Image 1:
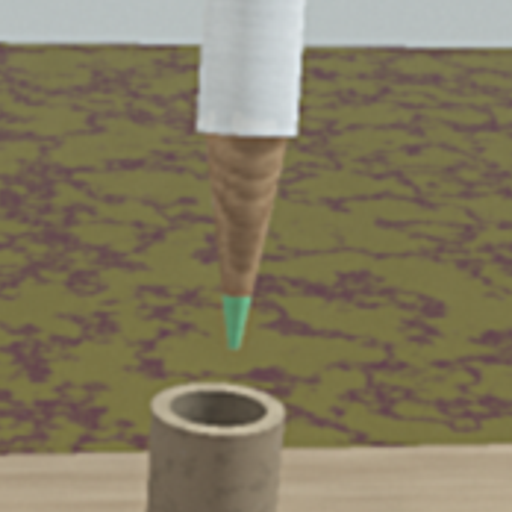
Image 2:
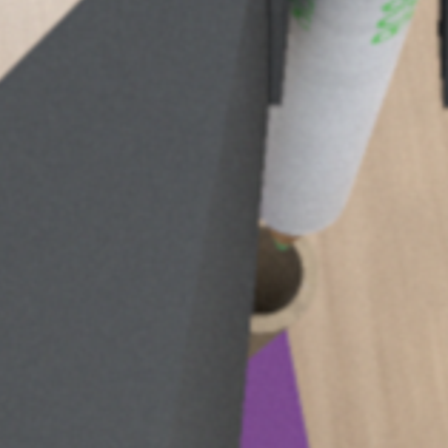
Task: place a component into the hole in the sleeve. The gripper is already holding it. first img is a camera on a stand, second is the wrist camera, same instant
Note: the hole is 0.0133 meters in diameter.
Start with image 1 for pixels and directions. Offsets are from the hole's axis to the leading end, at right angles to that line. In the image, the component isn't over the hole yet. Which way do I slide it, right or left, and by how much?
Left, 1.5 mm
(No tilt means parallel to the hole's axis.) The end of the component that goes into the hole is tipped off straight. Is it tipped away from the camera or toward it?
toward
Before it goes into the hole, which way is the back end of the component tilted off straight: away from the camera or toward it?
The back end is tilted 10° away from the camera.
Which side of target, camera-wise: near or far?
Near.
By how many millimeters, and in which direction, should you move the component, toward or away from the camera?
1.0 mm away from the camera
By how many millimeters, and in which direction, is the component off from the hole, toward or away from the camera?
1.0 mm toward the camera
